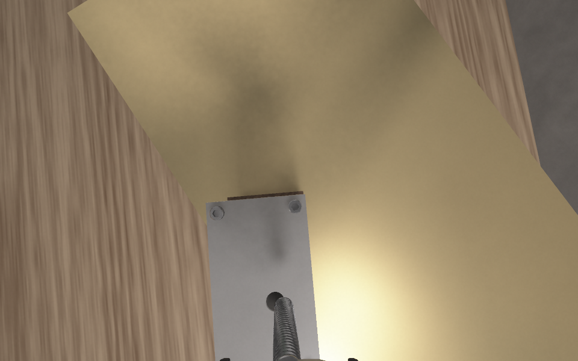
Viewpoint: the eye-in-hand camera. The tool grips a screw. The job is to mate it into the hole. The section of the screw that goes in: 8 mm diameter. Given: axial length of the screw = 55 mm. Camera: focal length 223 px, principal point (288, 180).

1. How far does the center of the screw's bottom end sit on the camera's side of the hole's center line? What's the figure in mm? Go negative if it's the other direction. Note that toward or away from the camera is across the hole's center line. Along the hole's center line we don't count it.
+5.4
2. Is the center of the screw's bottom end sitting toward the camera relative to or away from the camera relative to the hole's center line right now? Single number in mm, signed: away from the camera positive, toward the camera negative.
-5.4
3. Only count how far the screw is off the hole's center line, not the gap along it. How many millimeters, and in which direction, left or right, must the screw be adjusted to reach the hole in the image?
4.0 mm, left
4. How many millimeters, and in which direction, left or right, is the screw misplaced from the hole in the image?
4.0 mm, right
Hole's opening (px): (275, 301)
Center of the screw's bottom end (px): (283, 306)
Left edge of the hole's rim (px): (266, 300)
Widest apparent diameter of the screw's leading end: 19 px
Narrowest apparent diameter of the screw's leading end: 18 px
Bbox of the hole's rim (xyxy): [266, 292, 284, 310]
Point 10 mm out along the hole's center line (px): (273, 312)
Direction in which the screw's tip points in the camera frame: [-0.05, 0.06, 1.00]
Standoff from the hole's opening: 15.2 mm
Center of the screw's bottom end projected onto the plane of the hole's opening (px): (284, 290)
